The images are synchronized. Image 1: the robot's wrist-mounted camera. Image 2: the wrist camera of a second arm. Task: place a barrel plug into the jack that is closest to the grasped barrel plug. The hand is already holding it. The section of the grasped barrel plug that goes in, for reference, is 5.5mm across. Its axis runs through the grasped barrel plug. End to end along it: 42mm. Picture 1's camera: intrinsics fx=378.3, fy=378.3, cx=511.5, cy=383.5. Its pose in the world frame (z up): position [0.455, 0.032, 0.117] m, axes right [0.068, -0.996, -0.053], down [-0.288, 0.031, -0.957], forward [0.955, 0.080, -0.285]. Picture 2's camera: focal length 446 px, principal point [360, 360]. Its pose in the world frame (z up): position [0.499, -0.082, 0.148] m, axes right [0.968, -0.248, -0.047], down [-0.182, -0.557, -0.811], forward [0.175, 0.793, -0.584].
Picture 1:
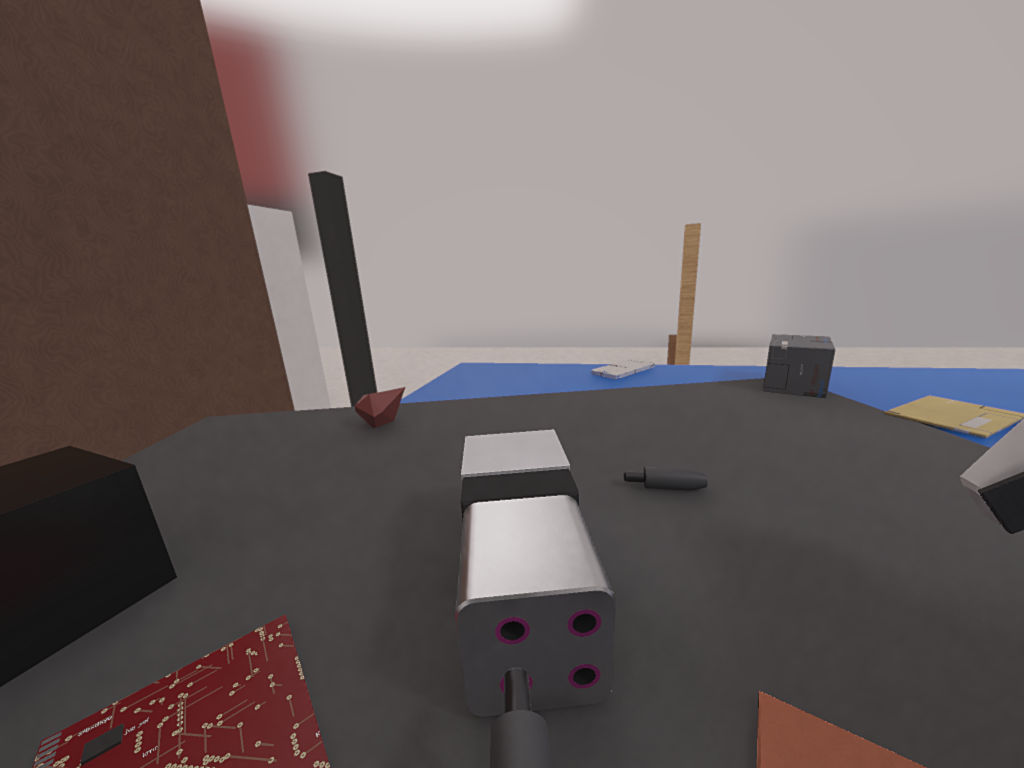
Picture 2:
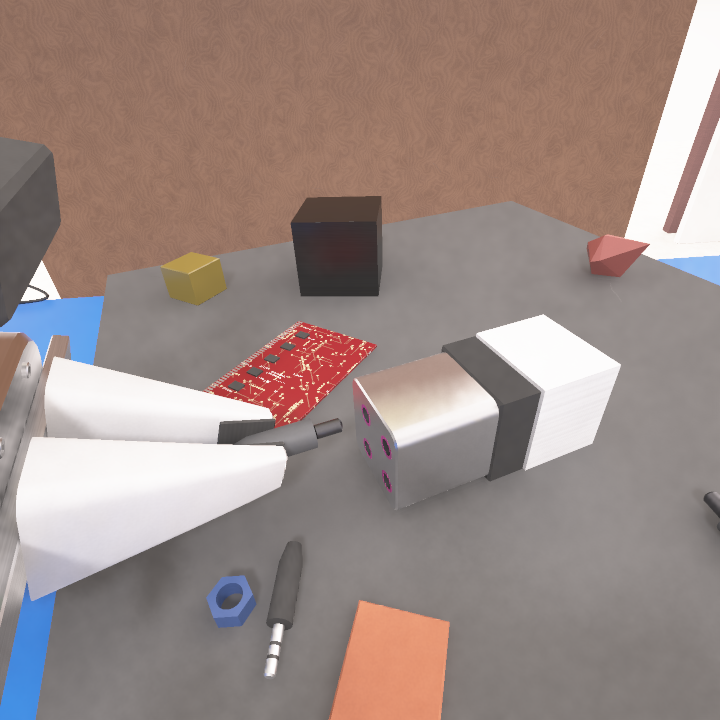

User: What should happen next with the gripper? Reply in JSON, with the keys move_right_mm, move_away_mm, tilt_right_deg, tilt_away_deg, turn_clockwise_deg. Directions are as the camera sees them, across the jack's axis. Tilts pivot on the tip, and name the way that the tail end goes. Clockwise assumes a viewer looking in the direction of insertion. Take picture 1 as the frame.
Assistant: {"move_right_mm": 0.0, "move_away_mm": -0.7, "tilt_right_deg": 1, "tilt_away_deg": 0, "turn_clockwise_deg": 0}
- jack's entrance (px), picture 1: [512, 630]
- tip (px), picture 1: [515, 673]
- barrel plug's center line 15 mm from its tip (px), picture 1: [520, 755]
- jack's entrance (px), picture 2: [366, 415]
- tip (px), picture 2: [341, 424]
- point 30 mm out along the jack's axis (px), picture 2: [290, 439]
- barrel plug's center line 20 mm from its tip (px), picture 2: [289, 439]
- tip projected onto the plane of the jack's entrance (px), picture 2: [366, 416]
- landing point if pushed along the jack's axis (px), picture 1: [512, 632]
